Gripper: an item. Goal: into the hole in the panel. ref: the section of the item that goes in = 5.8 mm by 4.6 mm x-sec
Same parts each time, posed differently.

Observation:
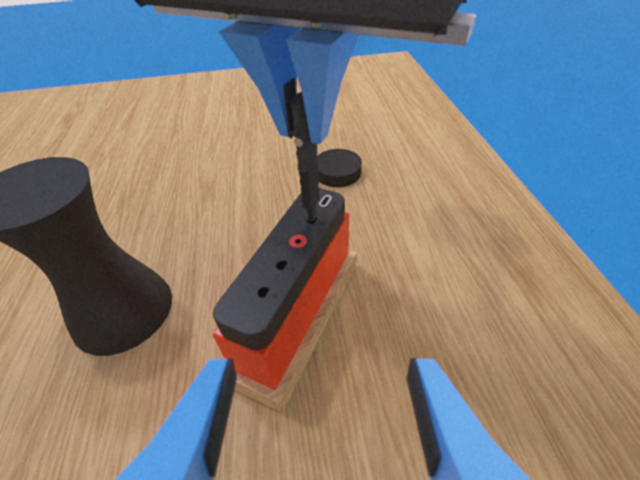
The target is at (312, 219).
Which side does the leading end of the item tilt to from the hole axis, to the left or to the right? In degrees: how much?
0°
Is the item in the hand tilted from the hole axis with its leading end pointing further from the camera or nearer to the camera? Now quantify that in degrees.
0°
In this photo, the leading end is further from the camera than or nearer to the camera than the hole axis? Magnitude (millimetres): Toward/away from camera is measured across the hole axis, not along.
0 mm

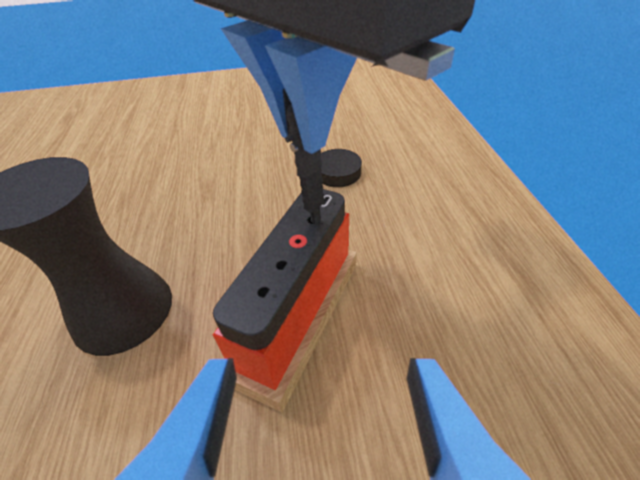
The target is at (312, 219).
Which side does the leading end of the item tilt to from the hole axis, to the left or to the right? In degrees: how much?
right, 3°
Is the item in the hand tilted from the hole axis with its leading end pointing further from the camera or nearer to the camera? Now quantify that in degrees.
further, 3°
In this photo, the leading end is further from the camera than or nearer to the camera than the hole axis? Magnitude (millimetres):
nearer, 1 mm

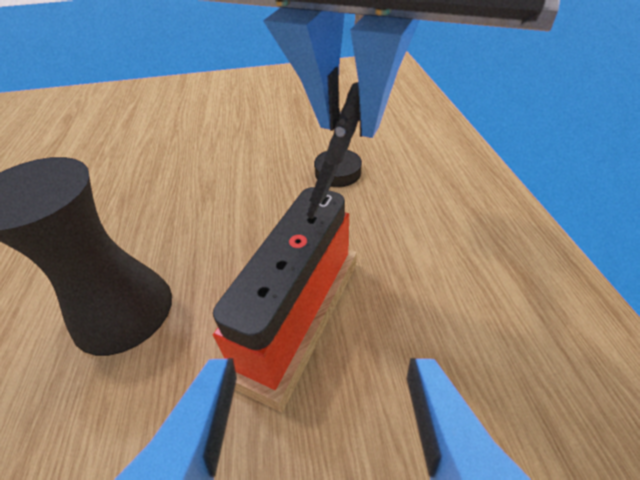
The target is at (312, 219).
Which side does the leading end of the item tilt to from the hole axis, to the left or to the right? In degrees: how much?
left, 20°
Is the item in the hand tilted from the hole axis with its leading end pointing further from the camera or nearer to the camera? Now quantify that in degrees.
nearer, 1°
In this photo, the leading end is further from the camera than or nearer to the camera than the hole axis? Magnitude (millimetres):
nearer, 7 mm

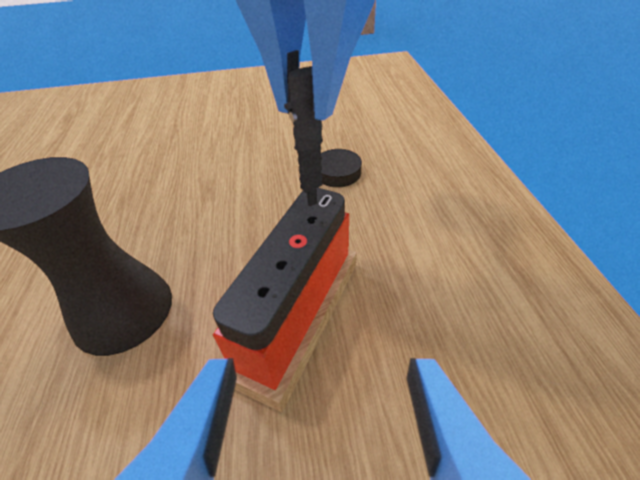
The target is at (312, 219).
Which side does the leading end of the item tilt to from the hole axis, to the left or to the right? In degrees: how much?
left, 1°
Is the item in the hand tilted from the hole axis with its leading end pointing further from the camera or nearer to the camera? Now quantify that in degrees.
0°
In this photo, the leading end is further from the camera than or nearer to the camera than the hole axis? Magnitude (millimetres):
further, 1 mm

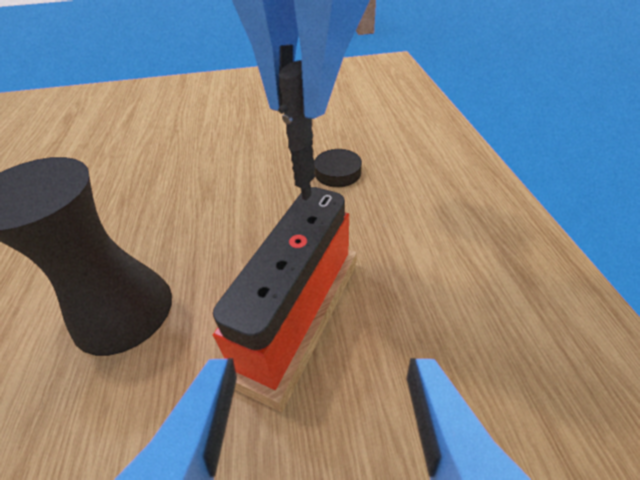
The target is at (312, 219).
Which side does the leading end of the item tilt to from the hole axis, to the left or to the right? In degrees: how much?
right, 1°
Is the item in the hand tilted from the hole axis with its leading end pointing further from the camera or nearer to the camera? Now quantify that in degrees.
further, 8°
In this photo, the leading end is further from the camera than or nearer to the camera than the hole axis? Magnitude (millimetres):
0 mm

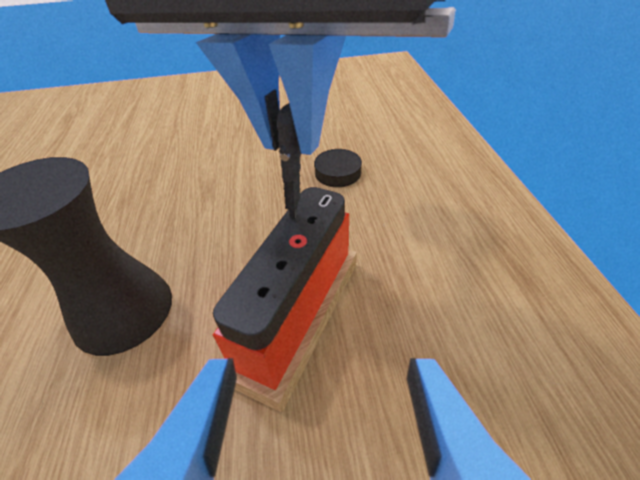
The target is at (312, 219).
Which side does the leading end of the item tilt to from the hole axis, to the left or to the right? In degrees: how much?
left, 3°
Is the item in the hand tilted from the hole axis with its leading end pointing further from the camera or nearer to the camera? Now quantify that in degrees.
further, 12°
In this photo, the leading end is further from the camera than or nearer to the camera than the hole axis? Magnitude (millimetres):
further, 5 mm
